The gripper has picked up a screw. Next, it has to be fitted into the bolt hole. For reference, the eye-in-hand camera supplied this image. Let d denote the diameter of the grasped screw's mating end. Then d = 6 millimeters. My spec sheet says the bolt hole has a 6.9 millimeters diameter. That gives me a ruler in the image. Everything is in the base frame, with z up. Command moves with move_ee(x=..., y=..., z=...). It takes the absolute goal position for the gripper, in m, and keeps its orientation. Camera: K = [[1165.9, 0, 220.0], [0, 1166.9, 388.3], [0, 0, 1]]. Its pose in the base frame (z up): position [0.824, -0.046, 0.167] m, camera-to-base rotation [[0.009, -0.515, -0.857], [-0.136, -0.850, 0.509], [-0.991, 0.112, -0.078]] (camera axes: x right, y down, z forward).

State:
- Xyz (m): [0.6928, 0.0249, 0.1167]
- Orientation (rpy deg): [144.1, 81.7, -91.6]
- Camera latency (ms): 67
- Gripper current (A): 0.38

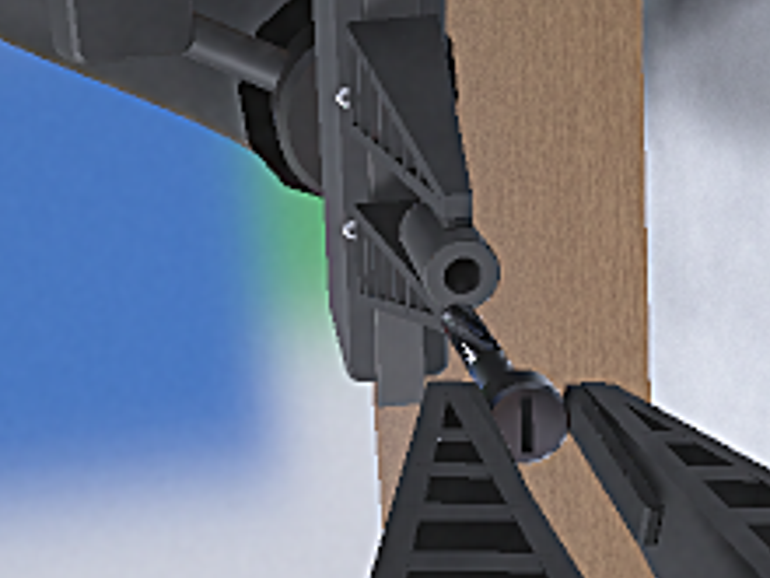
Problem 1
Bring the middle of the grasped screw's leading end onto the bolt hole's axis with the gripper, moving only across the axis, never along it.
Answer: move_ee(x=0.6935, y=0.0247, z=0.1121)
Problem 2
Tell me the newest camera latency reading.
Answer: 67 ms
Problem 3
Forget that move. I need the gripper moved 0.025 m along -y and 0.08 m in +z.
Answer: move_ee(x=0.6928, y=-0.0001, z=0.1967)
